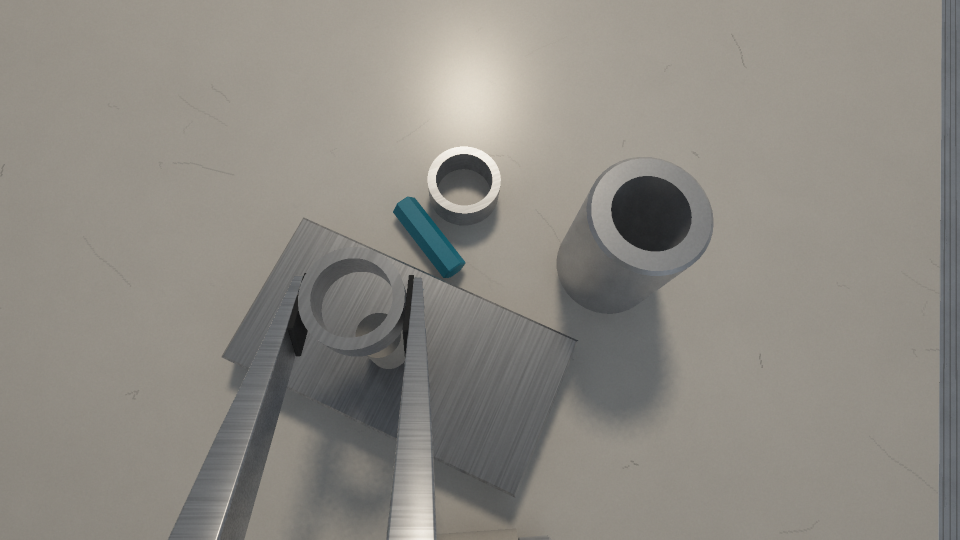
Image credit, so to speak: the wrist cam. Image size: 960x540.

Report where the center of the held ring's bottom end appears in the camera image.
(359, 307)
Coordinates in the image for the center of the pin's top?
(378, 335)
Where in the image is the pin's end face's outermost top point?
(379, 312)
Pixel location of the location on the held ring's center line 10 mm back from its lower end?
(353, 299)
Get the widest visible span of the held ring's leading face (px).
100 px
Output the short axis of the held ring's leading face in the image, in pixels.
93 px
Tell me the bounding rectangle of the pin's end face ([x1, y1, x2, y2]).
[355, 312, 401, 357]
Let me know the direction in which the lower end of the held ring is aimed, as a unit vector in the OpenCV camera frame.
[-0.04, 0.28, 0.96]
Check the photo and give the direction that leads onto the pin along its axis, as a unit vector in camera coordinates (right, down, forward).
[-0.04, 0.28, 0.96]
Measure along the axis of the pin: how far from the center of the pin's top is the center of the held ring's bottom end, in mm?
Hard to tell when looking along the axis: roughly 0 to 17 mm. A look from the side would settle it.
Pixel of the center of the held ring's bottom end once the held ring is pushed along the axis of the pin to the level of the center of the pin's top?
(364, 313)
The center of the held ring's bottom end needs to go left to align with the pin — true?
no
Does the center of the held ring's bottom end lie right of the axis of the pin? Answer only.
no
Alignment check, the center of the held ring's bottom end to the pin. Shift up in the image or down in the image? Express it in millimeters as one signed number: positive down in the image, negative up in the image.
+6.3
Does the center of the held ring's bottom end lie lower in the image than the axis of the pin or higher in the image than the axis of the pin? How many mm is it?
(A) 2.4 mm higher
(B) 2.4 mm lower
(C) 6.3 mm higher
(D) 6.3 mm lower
C
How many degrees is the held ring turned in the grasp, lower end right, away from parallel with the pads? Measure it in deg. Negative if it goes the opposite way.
0.0
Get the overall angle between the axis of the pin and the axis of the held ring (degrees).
0.0°
